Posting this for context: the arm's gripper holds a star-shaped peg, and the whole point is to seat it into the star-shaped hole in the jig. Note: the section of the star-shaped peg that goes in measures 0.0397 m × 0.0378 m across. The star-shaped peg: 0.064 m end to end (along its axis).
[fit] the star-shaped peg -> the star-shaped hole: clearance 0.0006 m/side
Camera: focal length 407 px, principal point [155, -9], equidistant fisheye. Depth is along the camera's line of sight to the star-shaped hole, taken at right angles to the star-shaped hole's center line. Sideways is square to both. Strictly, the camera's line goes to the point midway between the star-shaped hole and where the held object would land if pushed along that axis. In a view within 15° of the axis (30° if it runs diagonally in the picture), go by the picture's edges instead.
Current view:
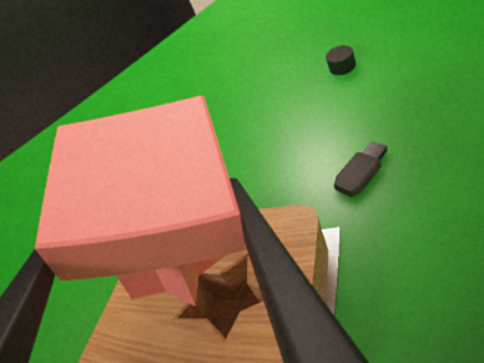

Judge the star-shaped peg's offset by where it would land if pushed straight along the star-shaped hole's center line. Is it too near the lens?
No
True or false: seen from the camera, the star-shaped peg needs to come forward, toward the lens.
True
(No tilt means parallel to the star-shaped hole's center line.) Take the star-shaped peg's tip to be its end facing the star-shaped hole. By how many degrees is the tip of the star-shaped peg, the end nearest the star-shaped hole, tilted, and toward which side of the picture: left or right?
8° to the left
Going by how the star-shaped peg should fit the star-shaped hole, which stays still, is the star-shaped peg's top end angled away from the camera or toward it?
The top end is angled 9 degrees toward the camera.
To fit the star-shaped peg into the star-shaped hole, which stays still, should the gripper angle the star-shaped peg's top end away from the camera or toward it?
Angle the top end 9 degrees away from the camera.
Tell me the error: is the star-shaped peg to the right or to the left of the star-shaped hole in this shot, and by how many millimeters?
To the left, 8 millimeters
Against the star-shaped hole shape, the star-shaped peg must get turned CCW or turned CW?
CW
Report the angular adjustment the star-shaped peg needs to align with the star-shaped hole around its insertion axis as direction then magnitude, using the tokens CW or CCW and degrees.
CW 24
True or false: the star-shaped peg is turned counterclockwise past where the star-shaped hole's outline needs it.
True
